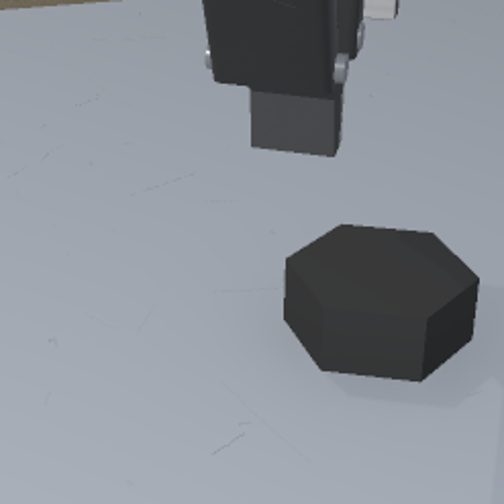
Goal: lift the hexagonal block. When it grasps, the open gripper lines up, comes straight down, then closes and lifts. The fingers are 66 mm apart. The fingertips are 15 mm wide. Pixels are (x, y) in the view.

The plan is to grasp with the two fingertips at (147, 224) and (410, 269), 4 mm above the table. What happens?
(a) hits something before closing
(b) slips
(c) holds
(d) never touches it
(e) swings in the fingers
a
